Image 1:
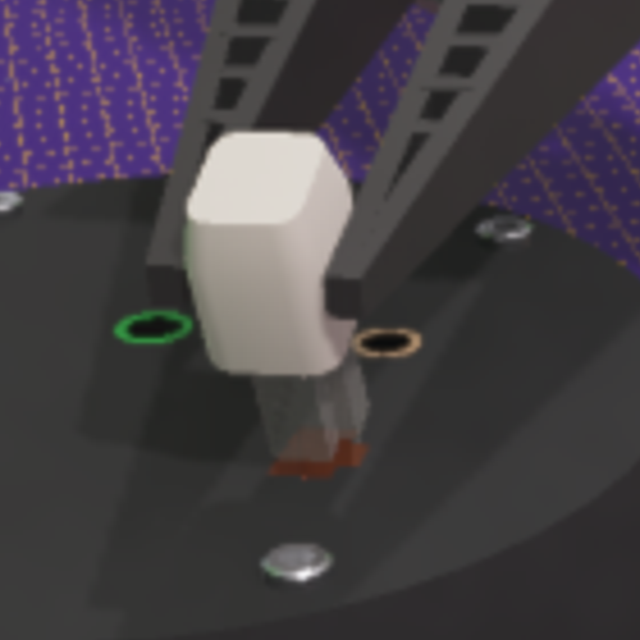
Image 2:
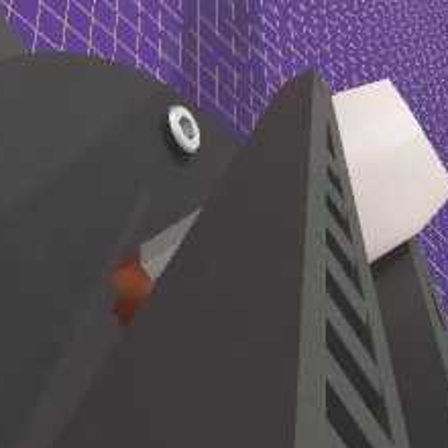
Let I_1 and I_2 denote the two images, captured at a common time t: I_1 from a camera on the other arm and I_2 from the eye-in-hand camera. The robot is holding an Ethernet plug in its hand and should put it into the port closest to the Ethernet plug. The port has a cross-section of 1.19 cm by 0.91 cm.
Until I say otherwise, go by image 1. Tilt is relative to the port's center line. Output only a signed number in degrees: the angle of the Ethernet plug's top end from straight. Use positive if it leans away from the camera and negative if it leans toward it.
-18.9
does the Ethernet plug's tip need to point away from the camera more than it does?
no
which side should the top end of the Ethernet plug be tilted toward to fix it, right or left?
right
